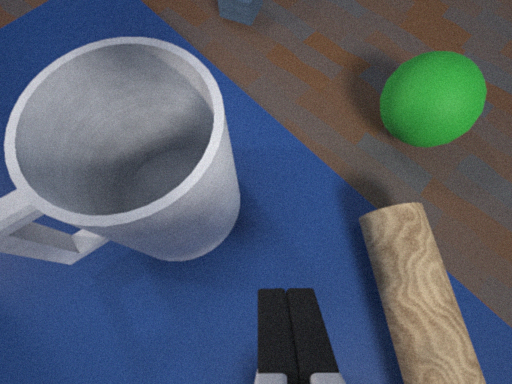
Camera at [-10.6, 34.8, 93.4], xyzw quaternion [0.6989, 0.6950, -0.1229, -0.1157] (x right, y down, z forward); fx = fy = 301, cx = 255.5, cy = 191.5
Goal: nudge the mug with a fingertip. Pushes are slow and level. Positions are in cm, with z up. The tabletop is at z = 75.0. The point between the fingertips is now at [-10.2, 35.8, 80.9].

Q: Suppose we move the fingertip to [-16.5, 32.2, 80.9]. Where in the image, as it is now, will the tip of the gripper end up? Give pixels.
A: [202, 163]

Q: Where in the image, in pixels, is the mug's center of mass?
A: [151, 183]

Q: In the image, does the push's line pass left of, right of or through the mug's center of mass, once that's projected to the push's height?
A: Right of it

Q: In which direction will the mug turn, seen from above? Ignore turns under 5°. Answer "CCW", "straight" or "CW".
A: CCW
